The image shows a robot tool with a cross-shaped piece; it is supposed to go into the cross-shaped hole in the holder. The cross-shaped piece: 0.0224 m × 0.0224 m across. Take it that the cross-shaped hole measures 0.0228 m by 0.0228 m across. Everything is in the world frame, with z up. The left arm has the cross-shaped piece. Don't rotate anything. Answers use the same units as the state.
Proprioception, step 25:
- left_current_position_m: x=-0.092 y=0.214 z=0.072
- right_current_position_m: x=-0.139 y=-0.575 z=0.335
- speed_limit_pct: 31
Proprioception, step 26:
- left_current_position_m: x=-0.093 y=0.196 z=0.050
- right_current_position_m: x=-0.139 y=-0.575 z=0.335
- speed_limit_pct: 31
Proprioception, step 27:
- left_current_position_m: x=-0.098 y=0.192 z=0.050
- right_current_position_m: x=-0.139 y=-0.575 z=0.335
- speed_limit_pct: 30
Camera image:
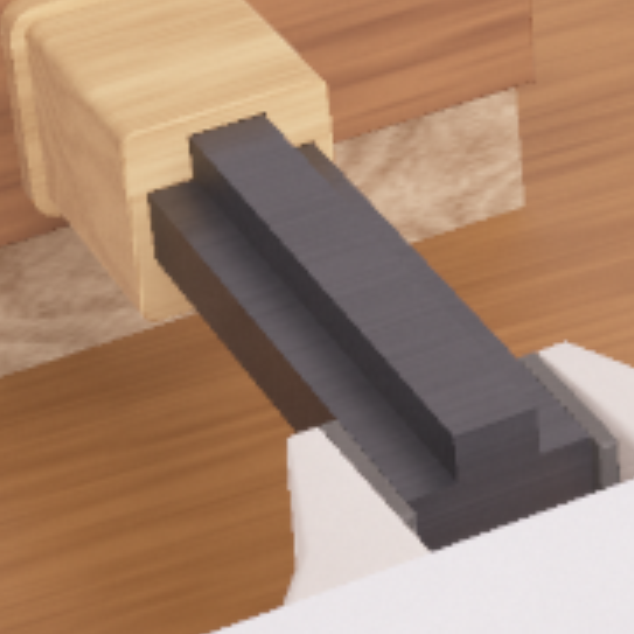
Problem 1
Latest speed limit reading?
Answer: 30%
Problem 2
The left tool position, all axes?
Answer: x=-0.098 y=0.192 z=0.050
